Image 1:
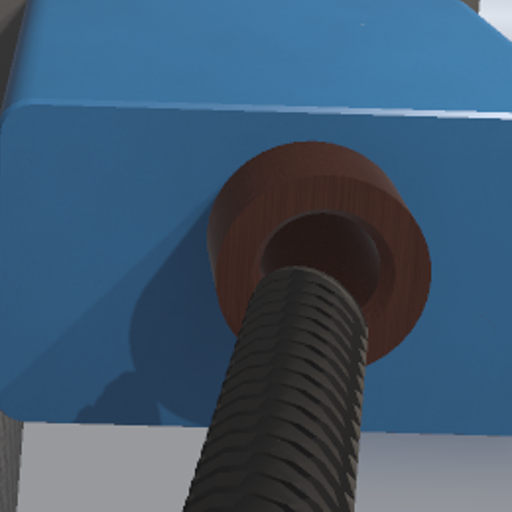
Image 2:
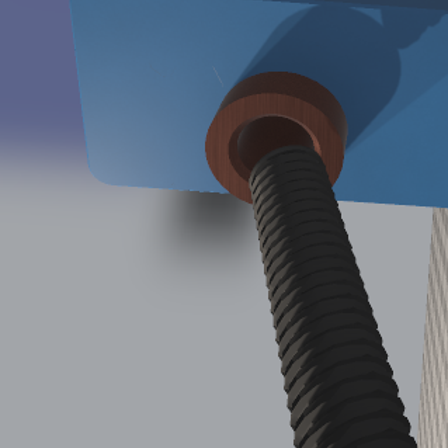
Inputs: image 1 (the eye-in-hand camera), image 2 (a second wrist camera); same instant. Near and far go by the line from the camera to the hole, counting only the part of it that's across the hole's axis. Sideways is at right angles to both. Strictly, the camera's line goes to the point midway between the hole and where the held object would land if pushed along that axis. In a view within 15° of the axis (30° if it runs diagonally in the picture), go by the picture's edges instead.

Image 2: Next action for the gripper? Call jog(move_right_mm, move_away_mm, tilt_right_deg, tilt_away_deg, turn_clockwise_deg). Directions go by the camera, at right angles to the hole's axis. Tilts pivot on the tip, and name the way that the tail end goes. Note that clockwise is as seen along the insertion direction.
jog(-4.7, 2.6, -21, 0, 0)
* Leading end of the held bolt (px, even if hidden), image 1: [306, 322]
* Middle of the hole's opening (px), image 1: [323, 276]
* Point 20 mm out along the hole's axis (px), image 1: [357, 363]
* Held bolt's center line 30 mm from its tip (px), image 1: [281, 454]
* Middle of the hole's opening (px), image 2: [274, 153]
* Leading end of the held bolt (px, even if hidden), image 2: [286, 173]
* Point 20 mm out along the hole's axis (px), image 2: [258, 204]
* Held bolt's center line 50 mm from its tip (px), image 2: [332, 356]
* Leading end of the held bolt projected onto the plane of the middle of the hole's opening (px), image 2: [293, 150]
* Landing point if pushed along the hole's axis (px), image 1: [293, 283]
